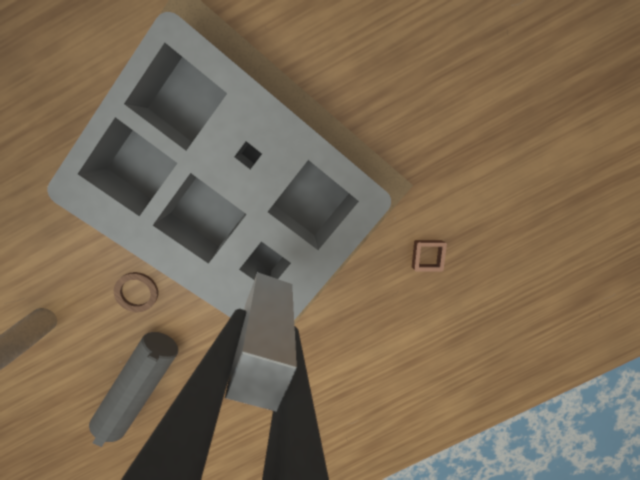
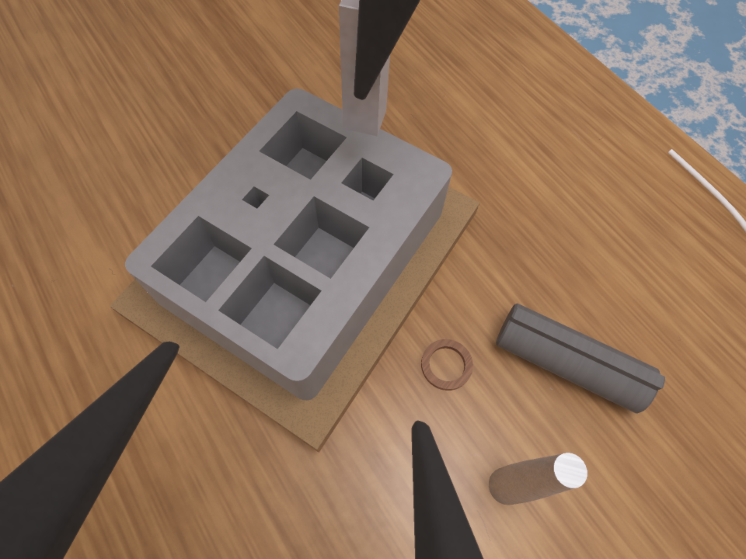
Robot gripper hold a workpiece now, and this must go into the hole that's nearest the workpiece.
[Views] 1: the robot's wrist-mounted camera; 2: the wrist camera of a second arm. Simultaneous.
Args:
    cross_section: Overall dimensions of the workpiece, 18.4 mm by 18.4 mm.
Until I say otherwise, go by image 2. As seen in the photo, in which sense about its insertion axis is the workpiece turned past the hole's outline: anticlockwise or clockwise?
anticlockwise
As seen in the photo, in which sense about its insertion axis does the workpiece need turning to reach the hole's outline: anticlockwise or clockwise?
clockwise
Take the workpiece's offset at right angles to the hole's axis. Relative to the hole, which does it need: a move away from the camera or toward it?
toward
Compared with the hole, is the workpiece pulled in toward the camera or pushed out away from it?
Pushed out
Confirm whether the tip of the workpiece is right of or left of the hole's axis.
Left
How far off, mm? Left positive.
2 mm
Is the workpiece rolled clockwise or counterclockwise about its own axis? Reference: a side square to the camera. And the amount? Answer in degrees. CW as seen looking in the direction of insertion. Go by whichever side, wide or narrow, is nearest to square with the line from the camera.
Clockwise, 15°
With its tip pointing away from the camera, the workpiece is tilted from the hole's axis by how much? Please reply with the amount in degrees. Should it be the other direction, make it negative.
-1
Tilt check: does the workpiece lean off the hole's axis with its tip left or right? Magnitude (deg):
0°
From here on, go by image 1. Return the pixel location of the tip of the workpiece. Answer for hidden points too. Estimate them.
(268, 293)
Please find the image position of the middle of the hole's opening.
(265, 266)
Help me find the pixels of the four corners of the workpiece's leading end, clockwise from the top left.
(257, 273), (291, 284), (279, 313), (246, 303)
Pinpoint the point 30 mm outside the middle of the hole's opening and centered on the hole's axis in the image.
(261, 285)
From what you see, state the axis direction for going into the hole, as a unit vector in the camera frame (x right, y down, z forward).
[-0.08, -0.27, 0.96]
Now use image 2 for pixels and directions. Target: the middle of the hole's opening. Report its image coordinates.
(367, 178)
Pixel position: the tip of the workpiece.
(364, 120)
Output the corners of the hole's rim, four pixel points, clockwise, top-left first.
(361, 157), (393, 174), (373, 200), (340, 183)
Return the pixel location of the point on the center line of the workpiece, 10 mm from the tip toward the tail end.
(365, 105)
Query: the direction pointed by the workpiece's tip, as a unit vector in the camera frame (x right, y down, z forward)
[-0.03, 0.44, 0.90]
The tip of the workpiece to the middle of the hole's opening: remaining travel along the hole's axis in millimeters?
45 mm
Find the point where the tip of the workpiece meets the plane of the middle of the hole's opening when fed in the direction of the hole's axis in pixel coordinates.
(364, 172)
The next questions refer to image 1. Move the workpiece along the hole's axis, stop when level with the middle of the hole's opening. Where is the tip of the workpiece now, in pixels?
(272, 264)
